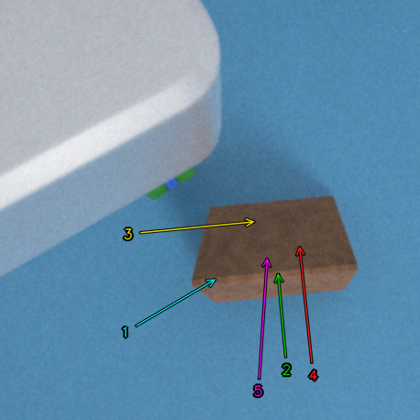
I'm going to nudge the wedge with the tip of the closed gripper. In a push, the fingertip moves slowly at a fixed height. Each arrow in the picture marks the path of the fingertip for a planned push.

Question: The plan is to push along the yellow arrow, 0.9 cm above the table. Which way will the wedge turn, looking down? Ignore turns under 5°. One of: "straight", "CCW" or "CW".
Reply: CW
